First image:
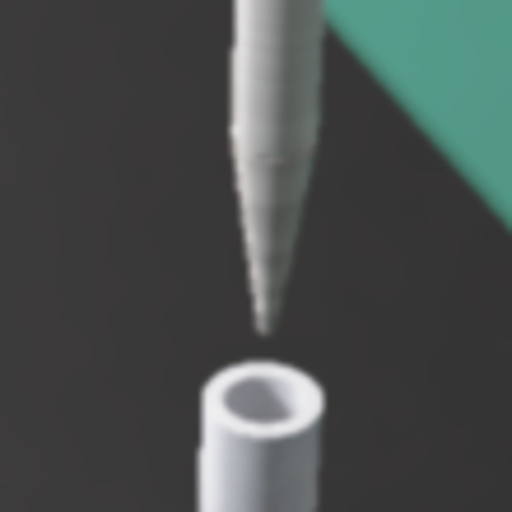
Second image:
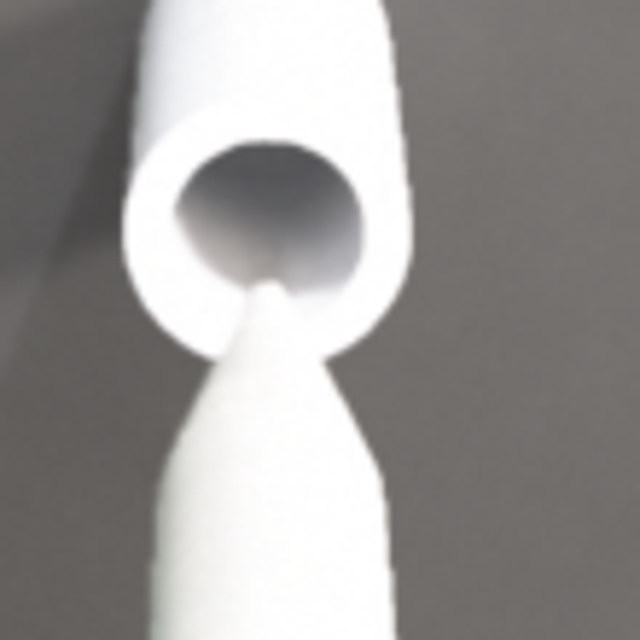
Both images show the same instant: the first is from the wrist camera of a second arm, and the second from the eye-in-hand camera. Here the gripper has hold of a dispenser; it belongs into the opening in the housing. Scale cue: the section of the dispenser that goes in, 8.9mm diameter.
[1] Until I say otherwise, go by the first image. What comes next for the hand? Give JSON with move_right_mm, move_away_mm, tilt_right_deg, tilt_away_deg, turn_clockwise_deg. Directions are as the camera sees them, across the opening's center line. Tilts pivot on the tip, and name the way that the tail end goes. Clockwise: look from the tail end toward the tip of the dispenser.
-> {"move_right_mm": -0.1, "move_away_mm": 0.1, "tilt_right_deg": 0, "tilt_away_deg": 0, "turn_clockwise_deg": 0}
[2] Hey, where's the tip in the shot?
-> (267, 329)
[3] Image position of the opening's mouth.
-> (263, 399)
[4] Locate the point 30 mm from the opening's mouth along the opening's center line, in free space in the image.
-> (271, 185)
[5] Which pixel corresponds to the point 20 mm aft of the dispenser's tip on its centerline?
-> (273, 183)
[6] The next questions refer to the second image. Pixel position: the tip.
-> (265, 301)
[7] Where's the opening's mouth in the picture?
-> (267, 233)
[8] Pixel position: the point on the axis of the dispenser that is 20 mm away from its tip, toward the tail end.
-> (268, 452)
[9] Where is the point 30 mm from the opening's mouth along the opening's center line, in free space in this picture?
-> (271, 448)
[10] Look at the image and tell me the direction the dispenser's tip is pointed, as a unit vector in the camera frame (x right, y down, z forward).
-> [0.00, -0.24, 0.97]
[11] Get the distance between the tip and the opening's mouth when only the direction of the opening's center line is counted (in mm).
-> 10.3
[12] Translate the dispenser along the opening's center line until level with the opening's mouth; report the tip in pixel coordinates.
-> (264, 234)
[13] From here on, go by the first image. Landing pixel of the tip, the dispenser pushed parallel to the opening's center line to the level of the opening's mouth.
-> (264, 400)
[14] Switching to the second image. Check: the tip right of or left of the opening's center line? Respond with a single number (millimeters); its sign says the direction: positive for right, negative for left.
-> -0.2
